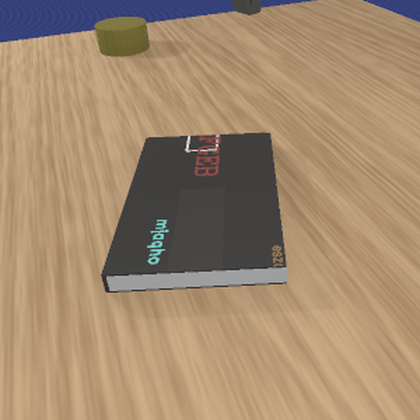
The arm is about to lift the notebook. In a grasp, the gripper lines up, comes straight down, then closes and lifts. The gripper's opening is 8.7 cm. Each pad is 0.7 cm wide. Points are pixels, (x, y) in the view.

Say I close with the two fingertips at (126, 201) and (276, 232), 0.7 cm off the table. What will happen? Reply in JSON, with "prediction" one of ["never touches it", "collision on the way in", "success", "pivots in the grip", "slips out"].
{"prediction": "collision on the way in"}
